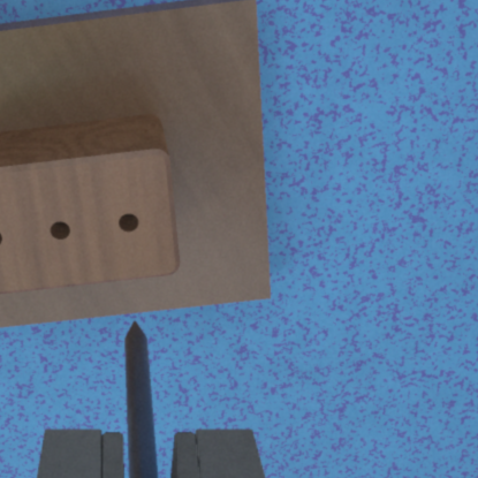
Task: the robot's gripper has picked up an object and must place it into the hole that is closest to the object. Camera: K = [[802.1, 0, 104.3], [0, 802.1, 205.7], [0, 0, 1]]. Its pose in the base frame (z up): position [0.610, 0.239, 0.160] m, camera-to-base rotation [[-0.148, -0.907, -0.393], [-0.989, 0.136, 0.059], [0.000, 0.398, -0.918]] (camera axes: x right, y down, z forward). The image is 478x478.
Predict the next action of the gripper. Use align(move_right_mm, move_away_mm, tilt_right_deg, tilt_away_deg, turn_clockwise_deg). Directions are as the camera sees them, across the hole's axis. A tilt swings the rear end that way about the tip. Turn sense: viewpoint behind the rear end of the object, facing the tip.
align(0.1, 0.0, 0, 0, 0)

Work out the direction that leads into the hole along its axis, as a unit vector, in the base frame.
[0.00, 0.00, -1.00]

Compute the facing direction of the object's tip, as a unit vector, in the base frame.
[0.00, 0.00, -1.00]

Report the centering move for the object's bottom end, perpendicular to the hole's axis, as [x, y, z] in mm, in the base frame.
[0.0, -0.1, 0.0]

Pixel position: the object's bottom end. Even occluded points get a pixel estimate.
(134, 322)

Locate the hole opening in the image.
(128, 222)

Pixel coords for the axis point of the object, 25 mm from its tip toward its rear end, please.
(141, 438)

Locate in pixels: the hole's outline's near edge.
(128, 213)

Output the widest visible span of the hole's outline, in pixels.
20 px

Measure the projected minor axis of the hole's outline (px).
18 px

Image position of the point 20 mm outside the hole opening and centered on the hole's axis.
(132, 275)

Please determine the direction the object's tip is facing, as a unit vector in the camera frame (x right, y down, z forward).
[0.00, -0.40, 0.92]

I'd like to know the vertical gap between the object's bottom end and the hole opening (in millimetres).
33.9 mm

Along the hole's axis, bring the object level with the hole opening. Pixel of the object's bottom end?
(128, 222)

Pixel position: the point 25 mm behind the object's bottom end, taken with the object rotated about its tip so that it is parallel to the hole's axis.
(142, 438)

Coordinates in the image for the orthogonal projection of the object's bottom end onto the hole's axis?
(135, 322)

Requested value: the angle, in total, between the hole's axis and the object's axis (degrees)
0°
